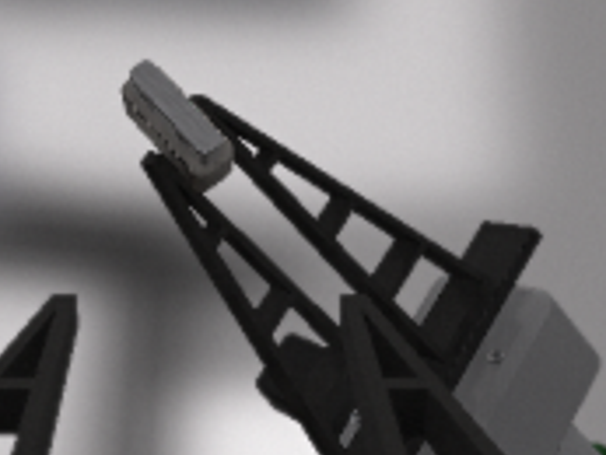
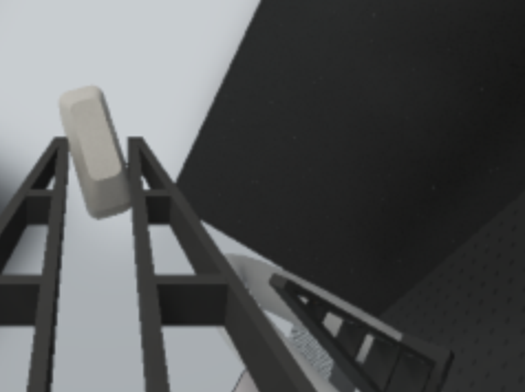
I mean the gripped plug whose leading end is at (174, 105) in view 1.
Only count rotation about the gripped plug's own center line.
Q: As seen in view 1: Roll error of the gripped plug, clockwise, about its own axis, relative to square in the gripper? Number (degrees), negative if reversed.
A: 16.3
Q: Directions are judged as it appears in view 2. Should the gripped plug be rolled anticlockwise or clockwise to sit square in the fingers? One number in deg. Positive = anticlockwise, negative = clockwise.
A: -16.3
